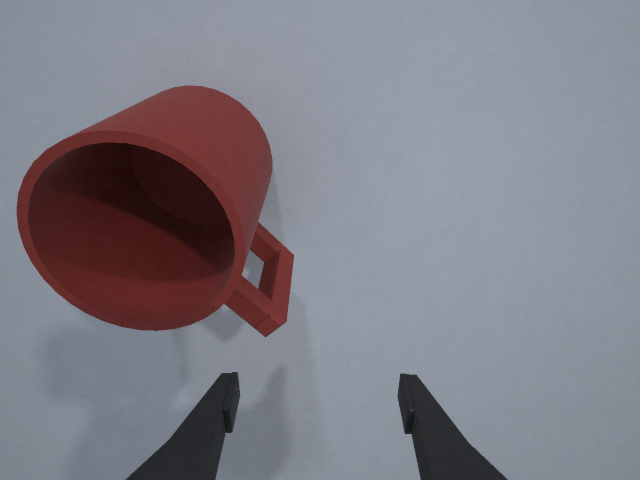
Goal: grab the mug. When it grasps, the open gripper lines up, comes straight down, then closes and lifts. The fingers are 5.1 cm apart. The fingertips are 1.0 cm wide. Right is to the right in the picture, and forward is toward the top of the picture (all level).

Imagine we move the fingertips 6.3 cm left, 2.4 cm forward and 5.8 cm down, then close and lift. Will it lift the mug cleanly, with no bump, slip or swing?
No

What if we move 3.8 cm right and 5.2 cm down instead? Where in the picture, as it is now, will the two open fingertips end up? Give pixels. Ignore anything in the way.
(348, 291) and (468, 292)

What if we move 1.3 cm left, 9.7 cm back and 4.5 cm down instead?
(245, 455) and (344, 456)
